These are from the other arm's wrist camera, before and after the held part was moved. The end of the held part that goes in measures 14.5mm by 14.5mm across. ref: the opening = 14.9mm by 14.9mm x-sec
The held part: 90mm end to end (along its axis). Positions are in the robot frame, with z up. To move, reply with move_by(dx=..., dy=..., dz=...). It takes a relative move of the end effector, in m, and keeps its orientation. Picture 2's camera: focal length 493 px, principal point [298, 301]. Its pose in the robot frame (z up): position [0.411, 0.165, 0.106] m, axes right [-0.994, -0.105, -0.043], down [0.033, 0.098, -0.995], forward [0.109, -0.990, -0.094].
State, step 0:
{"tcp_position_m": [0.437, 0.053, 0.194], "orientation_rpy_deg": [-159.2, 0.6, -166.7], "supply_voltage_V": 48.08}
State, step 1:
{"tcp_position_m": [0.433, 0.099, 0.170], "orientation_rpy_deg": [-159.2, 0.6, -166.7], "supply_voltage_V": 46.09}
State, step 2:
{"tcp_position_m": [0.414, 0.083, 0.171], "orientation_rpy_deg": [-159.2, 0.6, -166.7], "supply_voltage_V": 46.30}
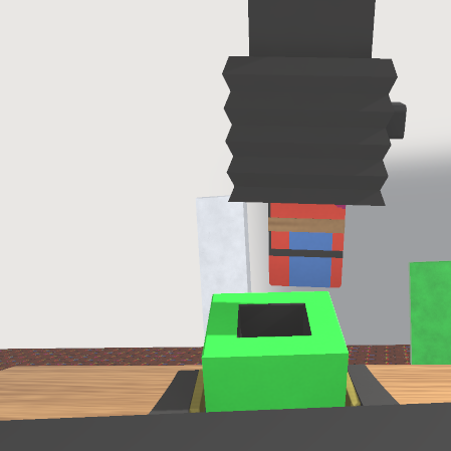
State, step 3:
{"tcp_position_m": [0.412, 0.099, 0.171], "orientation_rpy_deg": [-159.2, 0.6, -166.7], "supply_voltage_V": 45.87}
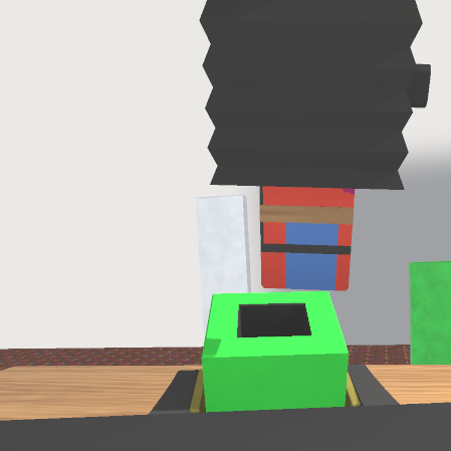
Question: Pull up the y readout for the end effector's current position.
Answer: 0.099
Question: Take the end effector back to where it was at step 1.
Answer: move_by(dx=0.021, dy=0.000, dz=-0.001)
